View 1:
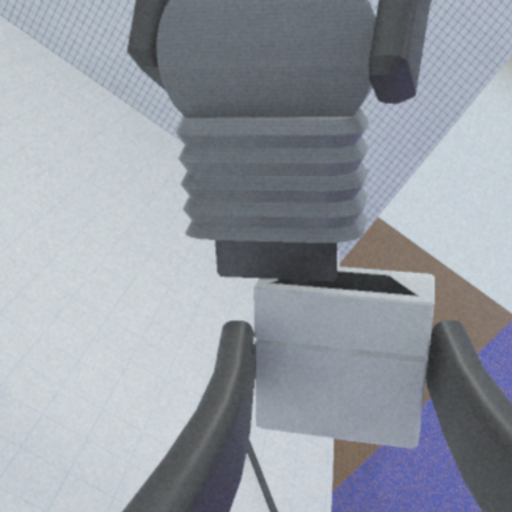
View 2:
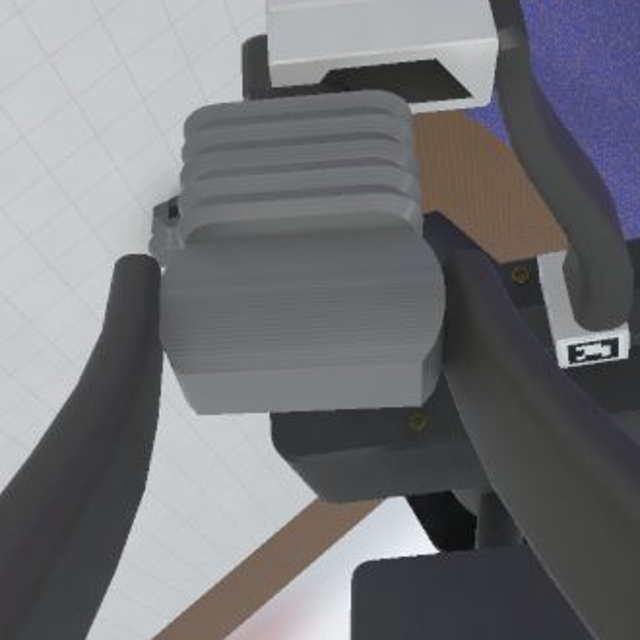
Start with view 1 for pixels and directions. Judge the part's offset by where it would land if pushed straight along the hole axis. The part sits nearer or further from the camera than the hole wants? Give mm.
Further, 1 mm.
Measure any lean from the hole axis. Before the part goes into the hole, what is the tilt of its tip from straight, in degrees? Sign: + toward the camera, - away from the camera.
+2.0°
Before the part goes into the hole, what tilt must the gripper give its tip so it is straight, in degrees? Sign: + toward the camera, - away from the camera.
-2.0°
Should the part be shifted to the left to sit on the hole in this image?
No
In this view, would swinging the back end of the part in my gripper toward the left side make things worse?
Yes
